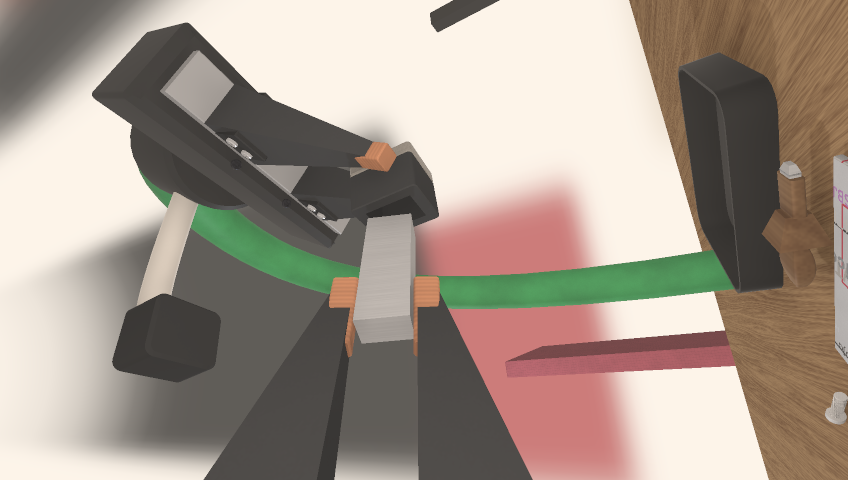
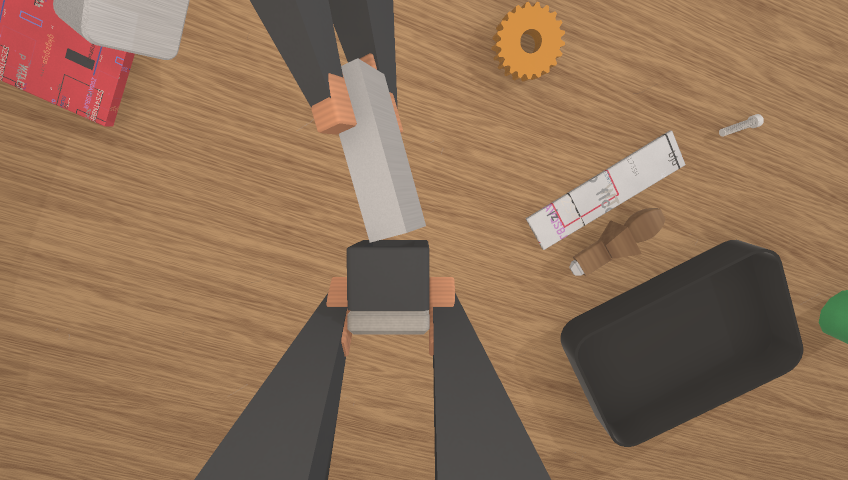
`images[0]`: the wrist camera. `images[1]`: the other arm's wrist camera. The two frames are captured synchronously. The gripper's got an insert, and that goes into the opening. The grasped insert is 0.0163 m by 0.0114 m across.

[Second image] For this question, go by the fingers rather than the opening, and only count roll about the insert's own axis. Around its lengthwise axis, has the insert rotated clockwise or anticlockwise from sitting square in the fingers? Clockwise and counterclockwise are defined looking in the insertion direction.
Anticlockwise

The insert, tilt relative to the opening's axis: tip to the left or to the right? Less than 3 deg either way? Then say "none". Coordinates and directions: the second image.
Right

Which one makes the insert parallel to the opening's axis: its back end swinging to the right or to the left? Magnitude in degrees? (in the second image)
Right, 15.3 deg

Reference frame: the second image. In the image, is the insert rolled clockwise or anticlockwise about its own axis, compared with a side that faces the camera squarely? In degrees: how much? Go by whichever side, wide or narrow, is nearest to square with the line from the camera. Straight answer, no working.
Clockwise, 23.8 deg

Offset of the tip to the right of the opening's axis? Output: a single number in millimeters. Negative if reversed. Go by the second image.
2

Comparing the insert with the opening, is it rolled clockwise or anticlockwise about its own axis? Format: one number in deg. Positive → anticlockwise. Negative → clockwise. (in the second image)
-19.4

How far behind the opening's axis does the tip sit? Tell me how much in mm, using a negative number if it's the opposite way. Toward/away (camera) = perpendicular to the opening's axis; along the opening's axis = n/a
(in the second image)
-4

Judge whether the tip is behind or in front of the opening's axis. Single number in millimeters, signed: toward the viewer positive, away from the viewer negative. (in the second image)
4

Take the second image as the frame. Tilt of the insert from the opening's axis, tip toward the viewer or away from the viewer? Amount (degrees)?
Toward, 2.1 deg

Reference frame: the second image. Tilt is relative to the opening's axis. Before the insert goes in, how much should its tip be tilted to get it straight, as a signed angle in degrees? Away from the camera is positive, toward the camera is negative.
+2.1°
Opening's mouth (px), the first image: (396, 214)
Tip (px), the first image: (392, 227)
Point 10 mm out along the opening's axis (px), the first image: (398, 236)
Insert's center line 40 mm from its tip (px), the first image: (386, 311)
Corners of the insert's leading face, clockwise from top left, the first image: (367, 218), (411, 213), (415, 236), (374, 241)
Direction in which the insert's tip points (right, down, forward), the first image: [-0.02, -0.65, 0.76]
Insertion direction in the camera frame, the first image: [-0.12, -0.82, 0.57]
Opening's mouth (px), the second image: (391, 243)
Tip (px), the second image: (399, 233)
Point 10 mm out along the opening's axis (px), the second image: (391, 210)
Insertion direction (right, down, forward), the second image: [0.00, 1.00, 0.08]
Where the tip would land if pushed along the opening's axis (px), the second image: (399, 244)
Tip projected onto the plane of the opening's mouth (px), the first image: (391, 221)
